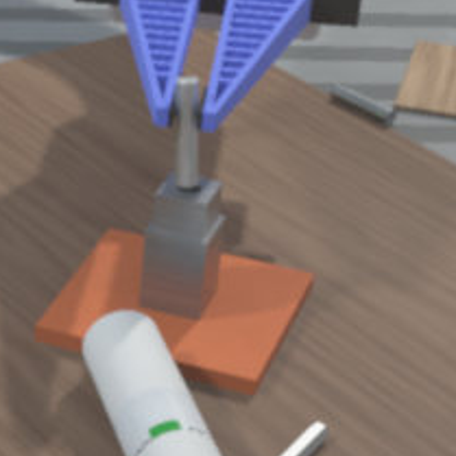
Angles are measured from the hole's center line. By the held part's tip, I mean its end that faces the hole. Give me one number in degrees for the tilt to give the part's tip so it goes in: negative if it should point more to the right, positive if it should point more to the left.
+5°

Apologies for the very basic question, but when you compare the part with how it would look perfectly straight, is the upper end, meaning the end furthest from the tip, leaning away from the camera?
Yes

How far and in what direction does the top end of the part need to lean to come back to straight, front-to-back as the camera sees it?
6° toward the camera

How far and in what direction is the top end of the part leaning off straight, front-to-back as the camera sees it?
6° away from the camera
